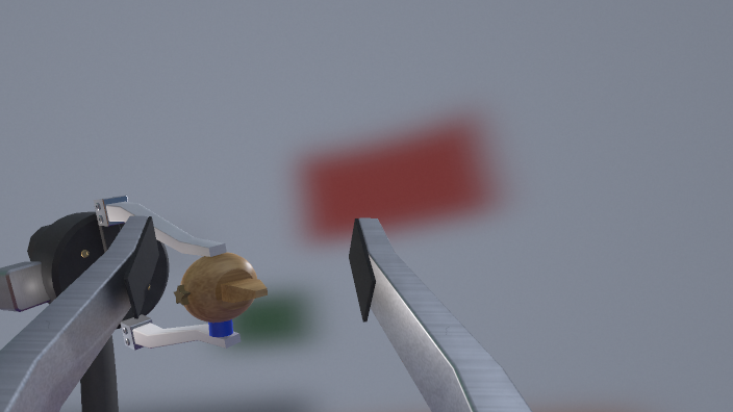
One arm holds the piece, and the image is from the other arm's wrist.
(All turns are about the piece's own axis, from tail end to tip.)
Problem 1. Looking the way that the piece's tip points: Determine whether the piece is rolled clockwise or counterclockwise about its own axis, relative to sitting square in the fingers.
Counterclockwise
